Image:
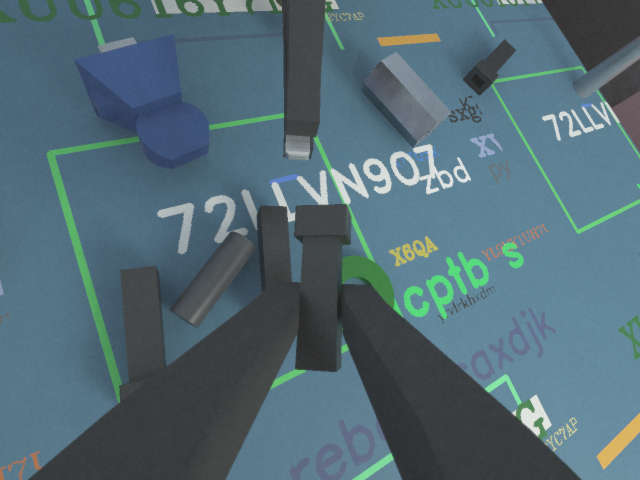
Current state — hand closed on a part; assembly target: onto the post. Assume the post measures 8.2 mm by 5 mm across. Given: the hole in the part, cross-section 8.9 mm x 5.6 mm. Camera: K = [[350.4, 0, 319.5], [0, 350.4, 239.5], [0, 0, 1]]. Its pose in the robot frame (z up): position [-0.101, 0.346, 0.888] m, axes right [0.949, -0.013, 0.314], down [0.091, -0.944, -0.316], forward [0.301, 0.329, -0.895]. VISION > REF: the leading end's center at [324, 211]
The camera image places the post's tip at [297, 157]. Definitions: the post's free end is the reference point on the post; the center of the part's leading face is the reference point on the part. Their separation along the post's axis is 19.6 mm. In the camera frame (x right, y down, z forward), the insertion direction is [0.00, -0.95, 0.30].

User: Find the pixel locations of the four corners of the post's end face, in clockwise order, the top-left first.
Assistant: [288, 155], [306, 156], [305, 160], [288, 159]
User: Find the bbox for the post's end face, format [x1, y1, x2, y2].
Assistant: [288, 155, 306, 160]
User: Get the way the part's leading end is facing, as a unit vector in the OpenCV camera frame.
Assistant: [0.04, -0.97, 0.23]
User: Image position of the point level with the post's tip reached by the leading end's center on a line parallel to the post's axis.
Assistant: [324, 159]
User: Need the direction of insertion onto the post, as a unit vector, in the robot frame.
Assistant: [0.00, 1.00, 0.03]
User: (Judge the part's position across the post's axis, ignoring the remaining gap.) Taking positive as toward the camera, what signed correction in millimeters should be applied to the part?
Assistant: +1.2 mm
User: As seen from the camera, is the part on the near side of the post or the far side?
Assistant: far
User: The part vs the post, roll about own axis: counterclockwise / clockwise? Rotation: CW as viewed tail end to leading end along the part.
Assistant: Counterclockwise
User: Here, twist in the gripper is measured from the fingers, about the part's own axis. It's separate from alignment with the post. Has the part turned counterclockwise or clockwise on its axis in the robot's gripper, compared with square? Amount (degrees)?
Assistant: 10.7° counterclockwise
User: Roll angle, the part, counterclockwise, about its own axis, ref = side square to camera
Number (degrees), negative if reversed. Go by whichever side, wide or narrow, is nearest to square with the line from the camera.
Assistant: 10.7
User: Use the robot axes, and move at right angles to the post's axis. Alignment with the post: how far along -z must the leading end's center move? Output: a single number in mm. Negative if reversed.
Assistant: 1.6
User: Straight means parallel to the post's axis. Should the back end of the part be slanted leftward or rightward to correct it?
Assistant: It should be slanted rightward.
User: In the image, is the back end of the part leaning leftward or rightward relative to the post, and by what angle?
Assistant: Leftward, 2.2°
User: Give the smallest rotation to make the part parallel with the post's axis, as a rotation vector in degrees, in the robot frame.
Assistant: [-5, 0, 1]
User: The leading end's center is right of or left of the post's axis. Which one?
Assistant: Right
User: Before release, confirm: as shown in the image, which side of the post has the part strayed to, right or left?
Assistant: Right
